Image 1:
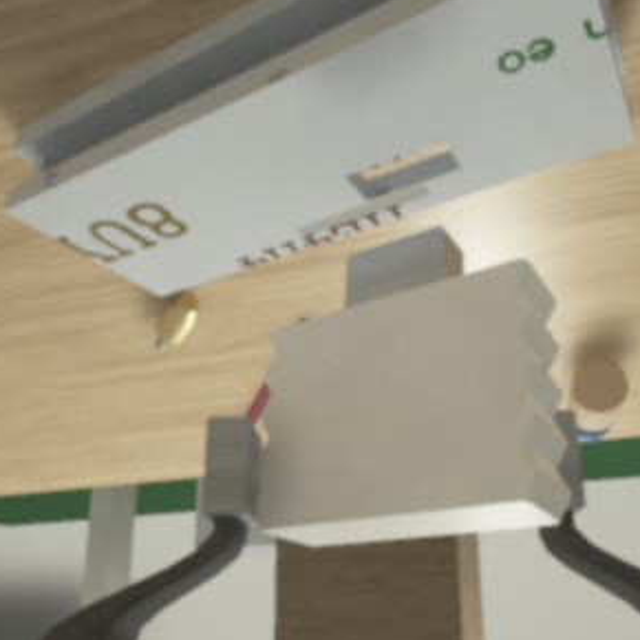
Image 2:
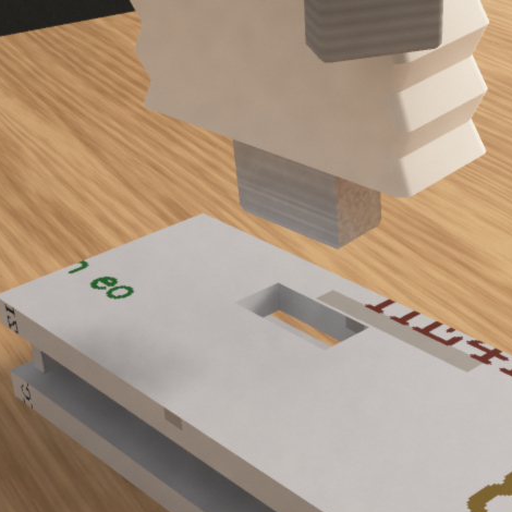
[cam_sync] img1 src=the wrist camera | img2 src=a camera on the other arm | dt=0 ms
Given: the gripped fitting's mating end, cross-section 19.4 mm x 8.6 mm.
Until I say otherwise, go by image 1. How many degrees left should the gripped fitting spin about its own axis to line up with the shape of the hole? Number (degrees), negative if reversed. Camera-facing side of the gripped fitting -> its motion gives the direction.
-3

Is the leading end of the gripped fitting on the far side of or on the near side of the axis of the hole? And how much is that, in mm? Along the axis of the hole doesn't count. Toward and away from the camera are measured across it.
1.8 mm to the far side

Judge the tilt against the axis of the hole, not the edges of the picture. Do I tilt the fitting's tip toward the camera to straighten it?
Yes.

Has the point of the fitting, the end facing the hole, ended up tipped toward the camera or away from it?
Away from it

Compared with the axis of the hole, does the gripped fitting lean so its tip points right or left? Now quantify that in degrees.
2° right

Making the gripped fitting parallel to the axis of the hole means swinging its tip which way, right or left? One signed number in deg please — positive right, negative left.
-2

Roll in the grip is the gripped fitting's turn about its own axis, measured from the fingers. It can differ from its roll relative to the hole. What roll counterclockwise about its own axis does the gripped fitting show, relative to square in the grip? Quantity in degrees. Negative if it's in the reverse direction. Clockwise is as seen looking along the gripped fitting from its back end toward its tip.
30

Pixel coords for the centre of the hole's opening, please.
[402, 172]

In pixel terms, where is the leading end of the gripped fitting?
[404, 251]

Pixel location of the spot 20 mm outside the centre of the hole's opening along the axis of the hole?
[406, 269]

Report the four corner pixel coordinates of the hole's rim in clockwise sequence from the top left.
[344, 176], [442, 139], [462, 168], [367, 201]

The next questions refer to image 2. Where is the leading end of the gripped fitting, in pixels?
[309, 218]

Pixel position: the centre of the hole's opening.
[300, 314]

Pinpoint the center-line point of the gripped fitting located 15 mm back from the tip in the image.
[301, 117]

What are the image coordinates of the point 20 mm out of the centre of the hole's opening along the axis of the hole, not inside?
[296, 189]

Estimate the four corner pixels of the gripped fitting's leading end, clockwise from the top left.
[244, 210], [283, 189], [378, 225], [337, 249]

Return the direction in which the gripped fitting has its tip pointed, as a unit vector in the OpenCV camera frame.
[0.09, 0.80, 0.59]

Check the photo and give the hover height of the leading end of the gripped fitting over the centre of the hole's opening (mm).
15.4

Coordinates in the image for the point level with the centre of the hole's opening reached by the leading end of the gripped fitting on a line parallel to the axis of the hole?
[312, 313]

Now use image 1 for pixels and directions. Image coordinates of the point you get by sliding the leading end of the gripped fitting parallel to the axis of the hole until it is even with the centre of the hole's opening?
[401, 178]

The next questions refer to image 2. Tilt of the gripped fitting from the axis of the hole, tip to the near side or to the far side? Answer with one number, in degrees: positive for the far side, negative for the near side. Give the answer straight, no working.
3

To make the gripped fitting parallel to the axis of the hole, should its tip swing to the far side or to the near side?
Near side
